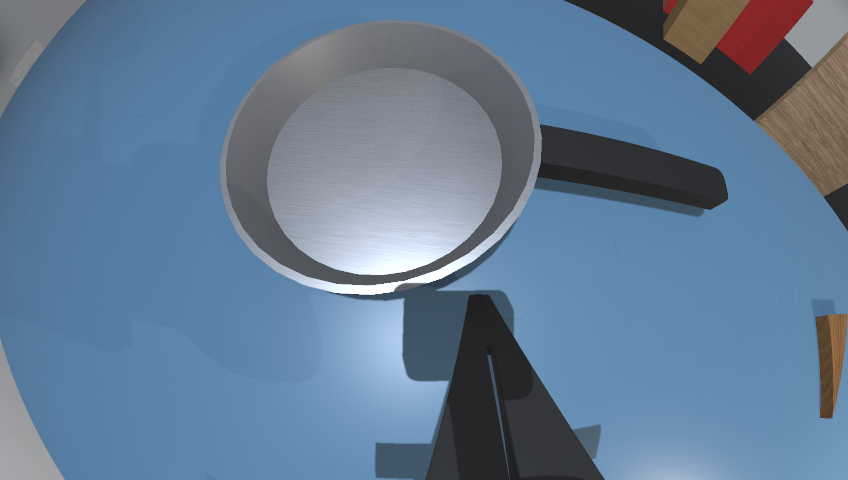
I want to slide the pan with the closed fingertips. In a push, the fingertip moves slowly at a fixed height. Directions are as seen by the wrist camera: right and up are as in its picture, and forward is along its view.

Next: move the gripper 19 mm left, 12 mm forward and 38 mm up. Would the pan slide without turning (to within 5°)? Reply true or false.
true

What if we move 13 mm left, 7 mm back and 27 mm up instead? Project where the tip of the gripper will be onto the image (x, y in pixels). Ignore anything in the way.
(449, 238)

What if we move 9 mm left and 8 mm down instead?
(459, 315)

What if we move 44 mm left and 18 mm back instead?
(373, 306)

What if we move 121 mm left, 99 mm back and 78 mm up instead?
(81, 56)
